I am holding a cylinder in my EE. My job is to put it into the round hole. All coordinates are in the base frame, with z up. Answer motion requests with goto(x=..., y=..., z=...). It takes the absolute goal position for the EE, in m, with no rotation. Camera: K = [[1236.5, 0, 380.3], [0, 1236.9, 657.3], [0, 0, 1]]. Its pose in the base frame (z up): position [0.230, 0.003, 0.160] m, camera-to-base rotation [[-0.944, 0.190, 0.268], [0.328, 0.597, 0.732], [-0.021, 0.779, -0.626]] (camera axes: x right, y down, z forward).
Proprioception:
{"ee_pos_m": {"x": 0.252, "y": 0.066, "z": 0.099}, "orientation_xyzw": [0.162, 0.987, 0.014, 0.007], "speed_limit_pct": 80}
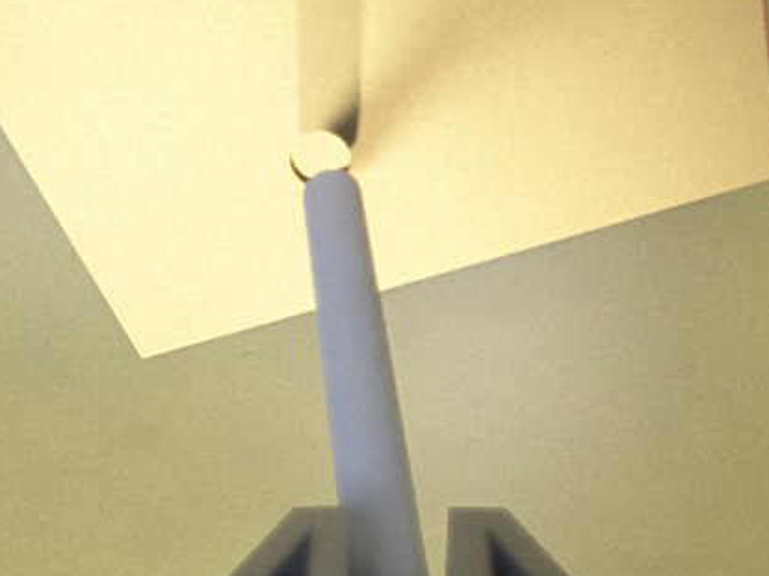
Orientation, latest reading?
[0.162, 0.987, 0.014, 0.007]
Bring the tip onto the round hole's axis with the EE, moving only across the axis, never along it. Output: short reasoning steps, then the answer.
Now at {"x": 0.252, "y": 0.066, "z": 0.099}
Move by {"x": 0.001, "y": -0.001, "z": 0.000}
x: 0.252 + 0.001 = 0.253
y: 0.066 - 0.001 = 0.065
z: 0.099 + 0.000 = 0.099
Final answer: goto(x=0.253, y=0.065, z=0.099)
